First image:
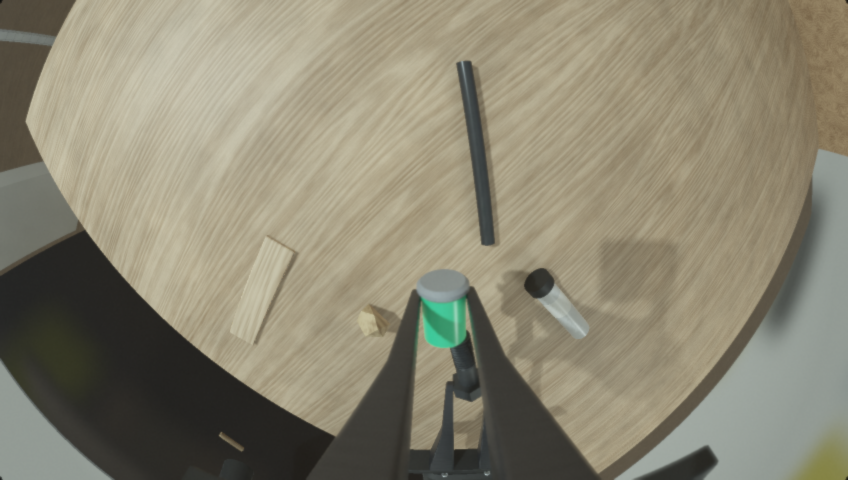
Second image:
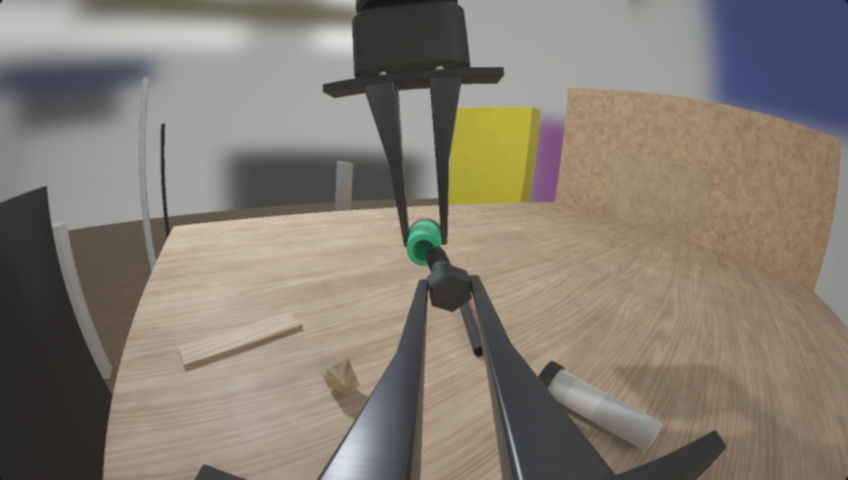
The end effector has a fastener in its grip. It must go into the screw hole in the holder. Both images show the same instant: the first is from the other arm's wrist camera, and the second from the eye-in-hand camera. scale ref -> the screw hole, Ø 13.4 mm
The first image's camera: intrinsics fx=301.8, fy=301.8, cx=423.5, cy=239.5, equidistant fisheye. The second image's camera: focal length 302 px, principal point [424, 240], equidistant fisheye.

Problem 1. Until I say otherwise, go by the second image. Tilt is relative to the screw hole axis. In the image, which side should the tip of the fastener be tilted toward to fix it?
Right

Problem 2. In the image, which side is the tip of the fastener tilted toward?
Left

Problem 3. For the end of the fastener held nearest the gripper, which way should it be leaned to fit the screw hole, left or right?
left

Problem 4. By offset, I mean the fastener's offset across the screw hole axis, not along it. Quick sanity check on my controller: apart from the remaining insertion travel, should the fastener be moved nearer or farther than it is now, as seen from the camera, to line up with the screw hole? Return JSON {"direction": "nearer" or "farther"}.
{"direction": "nearer"}

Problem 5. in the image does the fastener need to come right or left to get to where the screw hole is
left

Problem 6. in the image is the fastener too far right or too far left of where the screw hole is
too far right
